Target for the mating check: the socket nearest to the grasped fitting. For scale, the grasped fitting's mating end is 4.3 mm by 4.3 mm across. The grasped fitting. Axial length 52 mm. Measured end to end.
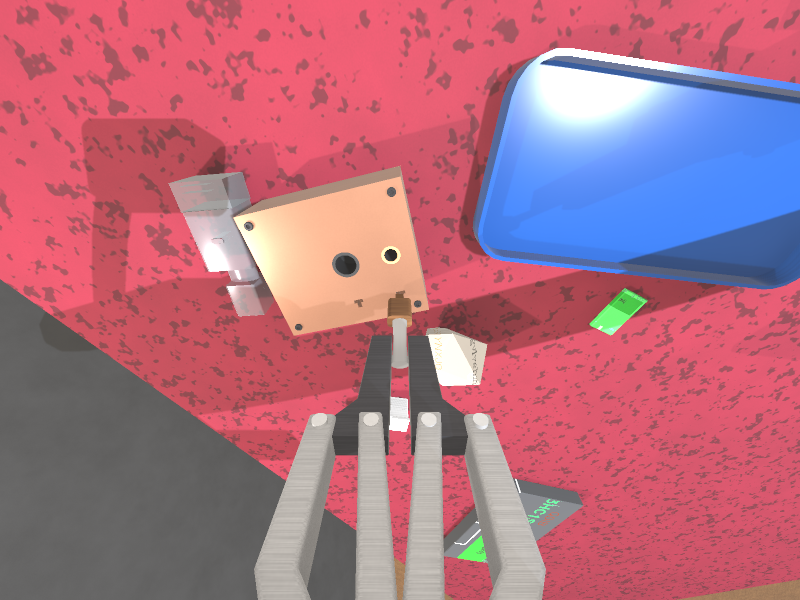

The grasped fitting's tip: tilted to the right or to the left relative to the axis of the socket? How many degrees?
0 degrees
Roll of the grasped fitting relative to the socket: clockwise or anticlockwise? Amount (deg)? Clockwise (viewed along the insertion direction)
Hard to tell from this view: somewhere between 24 degrees clockwise and 11 degrees anticlockwise. I'd look again from closer, or from another side.
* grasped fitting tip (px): (399, 297)
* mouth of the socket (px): (401, 295)
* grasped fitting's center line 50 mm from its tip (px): (399, 360)
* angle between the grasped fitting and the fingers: 1 degree
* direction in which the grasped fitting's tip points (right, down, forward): [-0.01, -0.53, 0.85]
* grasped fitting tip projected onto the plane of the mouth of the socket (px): (399, 295)
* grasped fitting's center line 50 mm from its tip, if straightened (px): (399, 359)
